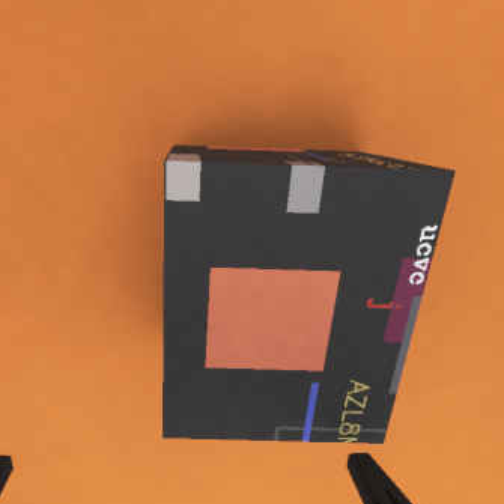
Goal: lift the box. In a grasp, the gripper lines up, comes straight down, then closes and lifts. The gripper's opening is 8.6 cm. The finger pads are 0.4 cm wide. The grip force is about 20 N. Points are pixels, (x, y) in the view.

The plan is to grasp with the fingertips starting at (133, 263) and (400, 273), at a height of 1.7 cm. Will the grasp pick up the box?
Yes
